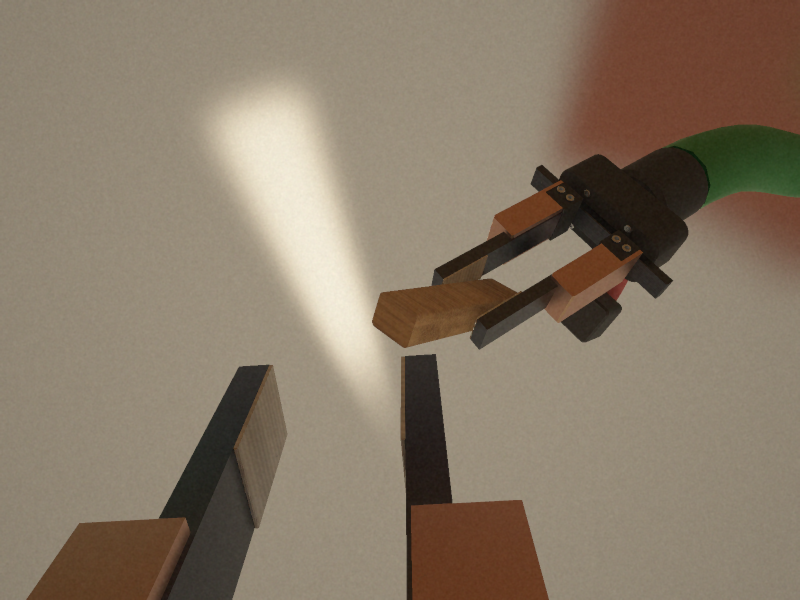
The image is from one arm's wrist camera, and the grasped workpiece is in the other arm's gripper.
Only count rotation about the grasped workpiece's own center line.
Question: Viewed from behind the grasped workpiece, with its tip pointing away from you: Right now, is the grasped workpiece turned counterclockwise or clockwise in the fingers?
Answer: clockwise

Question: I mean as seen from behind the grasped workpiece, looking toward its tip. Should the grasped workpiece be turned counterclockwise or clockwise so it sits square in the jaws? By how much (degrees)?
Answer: counterclockwise, 18 degrees
